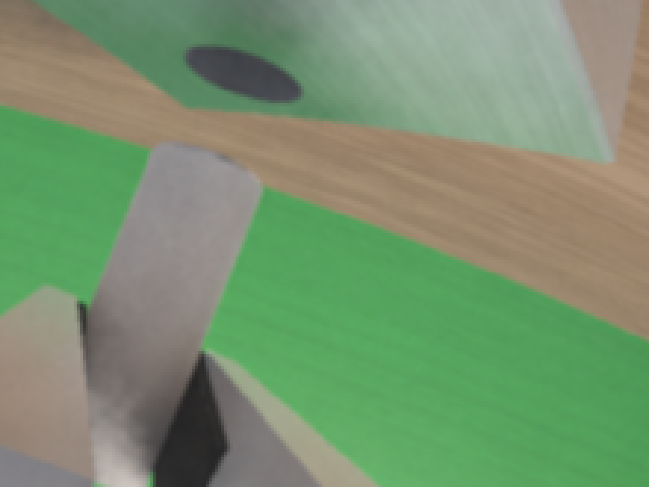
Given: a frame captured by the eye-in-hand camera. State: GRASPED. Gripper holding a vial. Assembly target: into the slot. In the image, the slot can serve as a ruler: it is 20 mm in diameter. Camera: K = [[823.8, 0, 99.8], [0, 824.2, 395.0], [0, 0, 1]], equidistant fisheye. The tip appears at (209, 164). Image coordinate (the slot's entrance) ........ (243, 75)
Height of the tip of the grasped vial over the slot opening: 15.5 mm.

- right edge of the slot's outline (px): (301, 96)
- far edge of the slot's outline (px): (236, 94)
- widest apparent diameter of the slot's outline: 125 px
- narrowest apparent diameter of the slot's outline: 43 px
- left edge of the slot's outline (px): (183, 55)
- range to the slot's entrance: 13.5 cm
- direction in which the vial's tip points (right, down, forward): [0.37, -0.93, -0.06]
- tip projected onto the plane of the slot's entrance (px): (239, 78)
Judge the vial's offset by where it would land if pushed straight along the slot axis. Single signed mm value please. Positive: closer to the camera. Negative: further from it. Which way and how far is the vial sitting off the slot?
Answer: -2
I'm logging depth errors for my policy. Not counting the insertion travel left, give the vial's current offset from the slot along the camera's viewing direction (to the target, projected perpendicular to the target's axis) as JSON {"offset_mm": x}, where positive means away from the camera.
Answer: {"offset_mm": 2}
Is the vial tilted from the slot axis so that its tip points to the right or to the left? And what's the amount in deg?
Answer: right, 2°
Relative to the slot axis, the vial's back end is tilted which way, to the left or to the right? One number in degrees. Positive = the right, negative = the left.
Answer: -2
